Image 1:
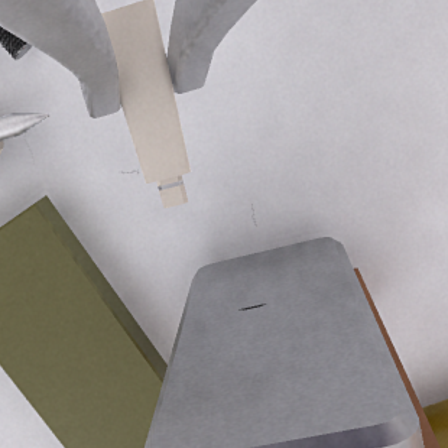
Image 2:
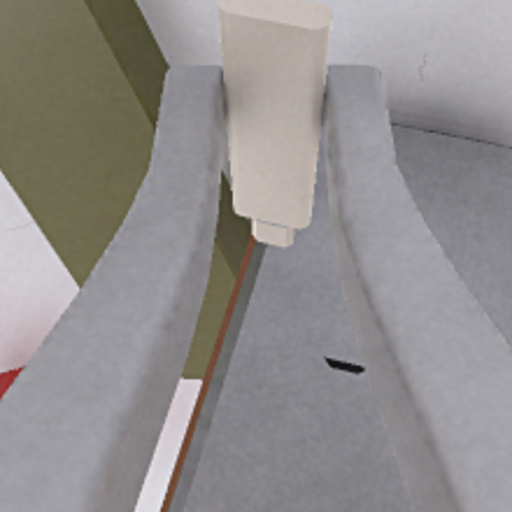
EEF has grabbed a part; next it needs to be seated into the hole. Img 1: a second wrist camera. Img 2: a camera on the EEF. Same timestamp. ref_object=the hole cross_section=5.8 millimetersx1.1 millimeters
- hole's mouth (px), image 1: [252, 307]
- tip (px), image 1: [175, 205]
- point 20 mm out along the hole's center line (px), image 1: [227, 205]
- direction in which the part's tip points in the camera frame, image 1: [0.26, 0.93, 0.27]
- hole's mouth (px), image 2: [345, 366]
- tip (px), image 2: [271, 241]
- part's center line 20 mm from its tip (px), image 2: [273, 116]
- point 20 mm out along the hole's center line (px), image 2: [351, 272]
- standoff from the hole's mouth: 22.4 mm
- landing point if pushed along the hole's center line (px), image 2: [273, 349]
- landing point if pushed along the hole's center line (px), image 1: [206, 317]
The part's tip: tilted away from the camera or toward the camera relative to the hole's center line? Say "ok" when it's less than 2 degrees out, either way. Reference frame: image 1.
toward
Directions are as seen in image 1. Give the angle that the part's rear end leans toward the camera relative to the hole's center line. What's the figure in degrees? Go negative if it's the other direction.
-2.7
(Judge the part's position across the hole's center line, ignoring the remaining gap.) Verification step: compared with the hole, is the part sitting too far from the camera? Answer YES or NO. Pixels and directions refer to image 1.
YES
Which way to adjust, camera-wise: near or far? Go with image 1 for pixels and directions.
Near.
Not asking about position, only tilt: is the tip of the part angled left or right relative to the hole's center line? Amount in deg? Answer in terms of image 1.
left, 0.6 degrees
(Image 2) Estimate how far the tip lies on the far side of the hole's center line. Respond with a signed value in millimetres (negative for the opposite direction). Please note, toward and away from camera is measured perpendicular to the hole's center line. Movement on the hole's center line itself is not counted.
2.0
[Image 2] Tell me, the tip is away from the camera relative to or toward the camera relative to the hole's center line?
away
